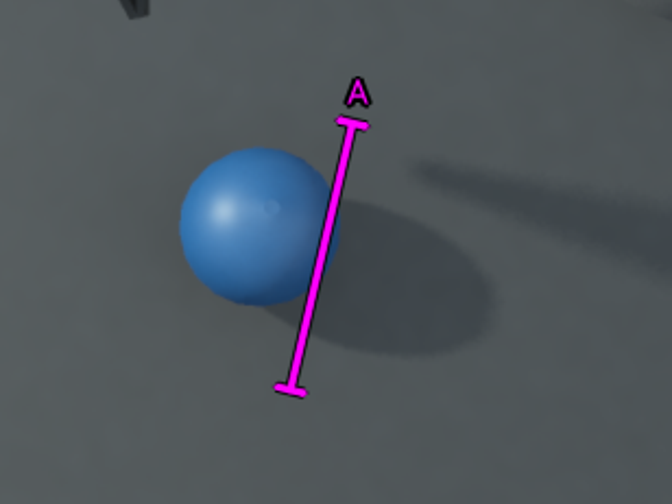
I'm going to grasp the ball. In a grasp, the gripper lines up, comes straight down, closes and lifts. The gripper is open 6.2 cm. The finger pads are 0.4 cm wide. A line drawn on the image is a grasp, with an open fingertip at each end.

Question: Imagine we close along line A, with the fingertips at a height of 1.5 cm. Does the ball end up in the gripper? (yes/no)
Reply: no
